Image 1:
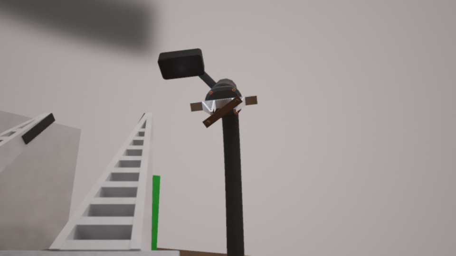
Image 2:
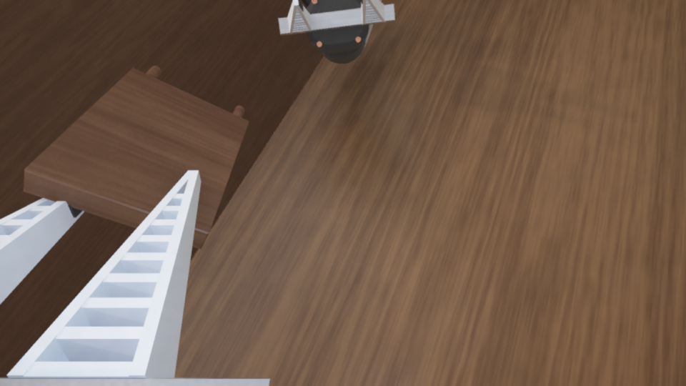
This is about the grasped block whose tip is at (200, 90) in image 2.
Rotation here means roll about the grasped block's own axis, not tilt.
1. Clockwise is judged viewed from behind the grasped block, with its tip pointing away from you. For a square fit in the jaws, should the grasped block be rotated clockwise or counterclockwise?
counterclockwise

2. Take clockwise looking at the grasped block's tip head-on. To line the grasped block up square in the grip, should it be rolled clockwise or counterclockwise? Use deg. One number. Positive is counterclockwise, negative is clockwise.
-30

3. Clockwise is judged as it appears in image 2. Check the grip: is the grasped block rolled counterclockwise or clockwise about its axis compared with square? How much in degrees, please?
30 degrees clockwise

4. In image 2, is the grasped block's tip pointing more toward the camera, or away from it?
away
